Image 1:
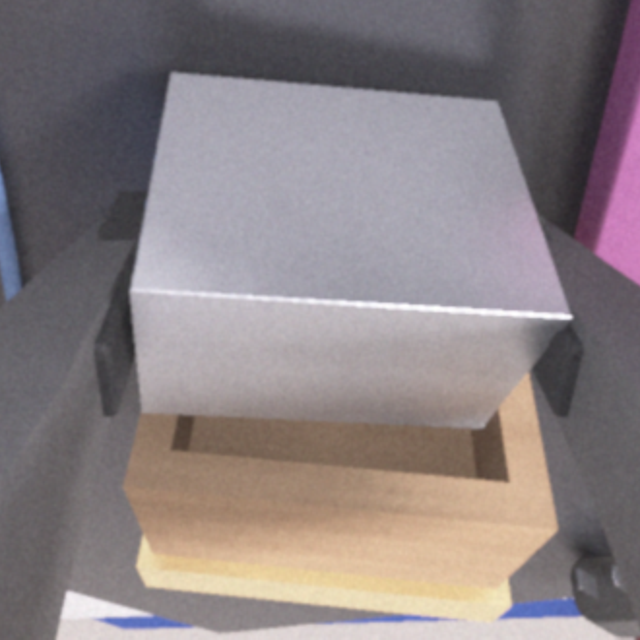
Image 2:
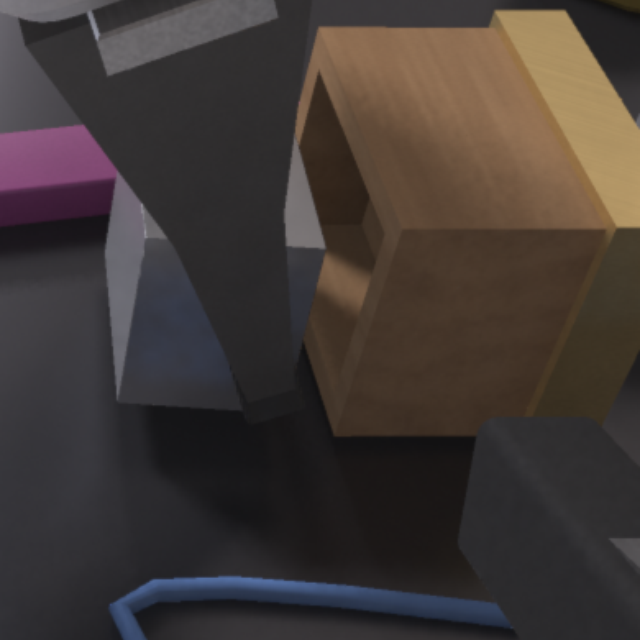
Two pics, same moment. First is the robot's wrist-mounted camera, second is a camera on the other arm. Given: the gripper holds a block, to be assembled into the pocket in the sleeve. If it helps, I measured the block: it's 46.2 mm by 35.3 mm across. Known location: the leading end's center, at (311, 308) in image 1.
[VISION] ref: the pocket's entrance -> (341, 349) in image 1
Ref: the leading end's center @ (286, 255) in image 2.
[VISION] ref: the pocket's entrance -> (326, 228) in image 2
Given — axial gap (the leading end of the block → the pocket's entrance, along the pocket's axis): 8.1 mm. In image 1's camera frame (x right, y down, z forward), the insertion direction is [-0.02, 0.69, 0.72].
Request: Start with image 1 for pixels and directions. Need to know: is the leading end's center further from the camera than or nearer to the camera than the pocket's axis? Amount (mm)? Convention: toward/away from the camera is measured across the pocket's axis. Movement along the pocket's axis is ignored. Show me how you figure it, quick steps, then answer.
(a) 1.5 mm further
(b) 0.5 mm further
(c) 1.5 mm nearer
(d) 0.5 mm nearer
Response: Image 1: leading end at (311, 308), pocket at (341, 349)
Image 2: leading end at (286, 255), pocket at (326, 228)
Let g be the gap along the axis, d the offset away from image 1's camera, and s the offset to the right in image 1
s ≈ -5.5 mm
In image 1 it looks 5.1 mm out along the axis: 0.5 g + 0.87 d + 0.04 s = 5.1
In image 2 it looks 6.8 mm out along the axis: 0.95 g + 0.21 d + 0.22 s = 6.8
Solving: g = 8.1 mm, d = 1.5 mm
So: a

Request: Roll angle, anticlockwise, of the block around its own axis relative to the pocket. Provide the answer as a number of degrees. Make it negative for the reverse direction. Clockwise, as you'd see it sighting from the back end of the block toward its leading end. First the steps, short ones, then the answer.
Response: Across its leading end, its midline runs from (159, 298) to (457, 317)
Matched to the pocket, that would run from (161, 287) to (459, 328)
So it's rolled about 5° anticlockwise
So: 5

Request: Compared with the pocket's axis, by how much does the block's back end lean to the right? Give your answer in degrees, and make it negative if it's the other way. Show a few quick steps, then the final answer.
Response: Leading end at (311, 308)
20 mm back along its center line: (333, 226)
If it were straight, that would be at (318, 224)
The difference has a component of 14.4 px to the right
At about 7.63 px/mm, that's 14.4 / 7.63 = 1.9 mm
Its back end leans asin(1.9 / 20) = 5° that way, so its leading end points to the left
So: 5
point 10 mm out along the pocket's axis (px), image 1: (346, 315)
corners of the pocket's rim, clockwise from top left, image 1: (211, 246), (478, 267), (509, 482), (170, 450)
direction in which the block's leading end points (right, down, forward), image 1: [-0.11, 0.68, 0.72]
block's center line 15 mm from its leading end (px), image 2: (202, 250)
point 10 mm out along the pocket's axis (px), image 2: (271, 228)
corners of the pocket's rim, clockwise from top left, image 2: (318, 69), (384, 233), (334, 392), (278, 224)
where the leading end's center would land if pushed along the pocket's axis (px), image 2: (330, 255)
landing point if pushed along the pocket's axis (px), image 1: (308, 335)

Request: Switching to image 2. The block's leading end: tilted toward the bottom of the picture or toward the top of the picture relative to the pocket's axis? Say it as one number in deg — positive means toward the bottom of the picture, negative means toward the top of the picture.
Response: 4
